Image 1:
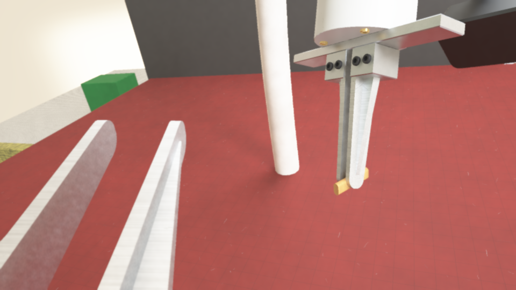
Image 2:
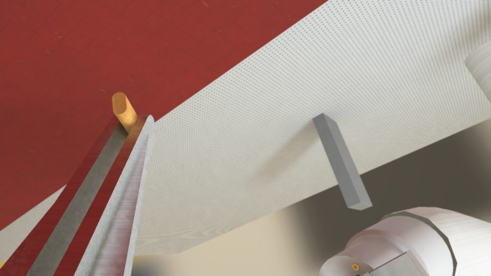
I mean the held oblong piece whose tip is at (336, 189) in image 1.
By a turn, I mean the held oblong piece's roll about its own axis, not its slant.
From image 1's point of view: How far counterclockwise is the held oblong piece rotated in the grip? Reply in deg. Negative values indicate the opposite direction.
-16
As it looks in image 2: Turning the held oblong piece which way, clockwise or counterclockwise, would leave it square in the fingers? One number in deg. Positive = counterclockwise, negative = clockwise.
-16
